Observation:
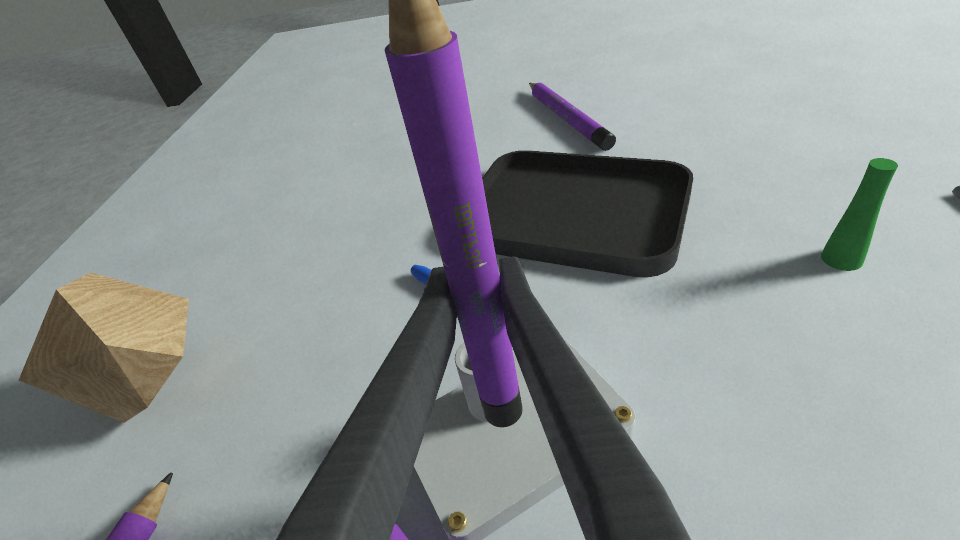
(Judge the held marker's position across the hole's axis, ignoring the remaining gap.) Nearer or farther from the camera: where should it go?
farther

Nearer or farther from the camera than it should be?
nearer

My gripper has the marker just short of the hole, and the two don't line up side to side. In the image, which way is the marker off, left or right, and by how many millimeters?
Right, 4.4 mm

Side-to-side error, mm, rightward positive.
4.4 mm
